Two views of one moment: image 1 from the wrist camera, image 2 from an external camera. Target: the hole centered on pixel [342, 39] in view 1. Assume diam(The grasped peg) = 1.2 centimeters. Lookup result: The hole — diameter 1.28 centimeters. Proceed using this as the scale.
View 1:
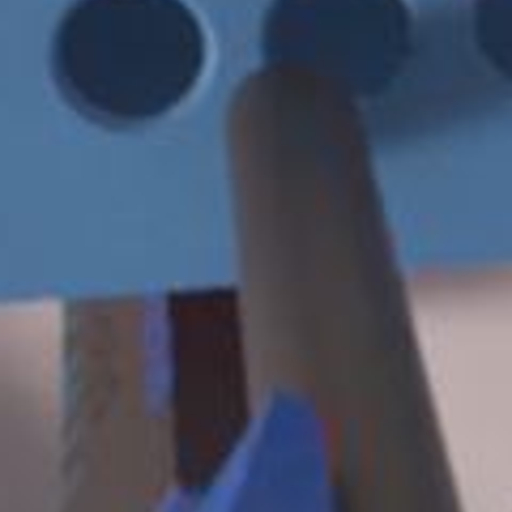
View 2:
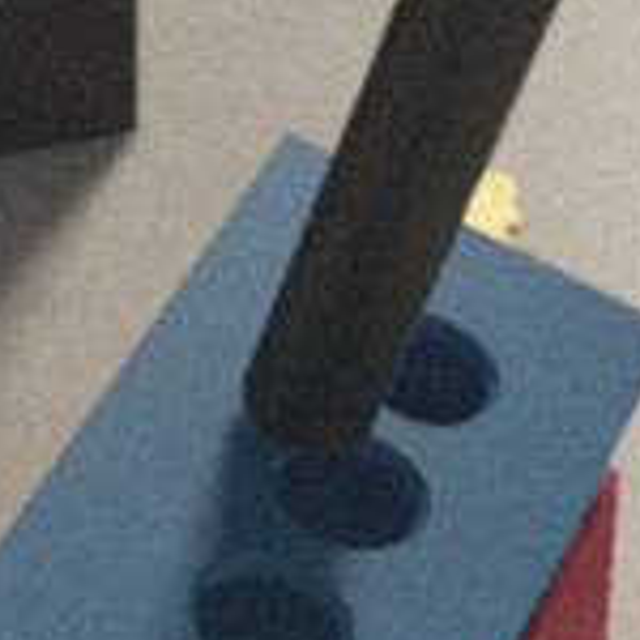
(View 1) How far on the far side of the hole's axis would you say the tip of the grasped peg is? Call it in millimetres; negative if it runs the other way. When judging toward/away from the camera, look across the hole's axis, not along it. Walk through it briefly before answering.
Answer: View 1: tip at x=291, y=124, hole at x=342, y=39
View 2: tip at x=308, y=402, hole at x=350, y=488
Let g be the gap along the axis, d the offset away from view 1's camera, and s the offset to the right in view 1
s ≈ -5.9 mm
In view 1 it looks 6.1 mm out along the axis: 0.32 g + 0.95 d + 0.04 s = 6.1
In view 2 it looks 5.3 mm out along the axis: 0.73 g - 0.04 d - 0.68 s = 5.3
Solving: g = 2.1 mm, d = 6.0 mm
Final answer: 6.0

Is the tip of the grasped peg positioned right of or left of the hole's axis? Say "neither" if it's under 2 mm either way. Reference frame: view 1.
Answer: Left
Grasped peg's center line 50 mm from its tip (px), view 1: x=338, y=381
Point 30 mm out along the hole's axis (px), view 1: x=374, y=163
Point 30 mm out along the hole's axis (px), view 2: x=461, y=237
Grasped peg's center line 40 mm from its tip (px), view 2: x=453, y=58
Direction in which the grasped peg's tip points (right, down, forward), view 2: [-0.33, 0.69, 0.64]
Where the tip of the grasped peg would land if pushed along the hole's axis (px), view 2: x=301, y=418
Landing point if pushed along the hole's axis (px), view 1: x=290, y=116

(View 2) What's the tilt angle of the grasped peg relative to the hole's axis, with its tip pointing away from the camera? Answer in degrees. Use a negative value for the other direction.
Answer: 0
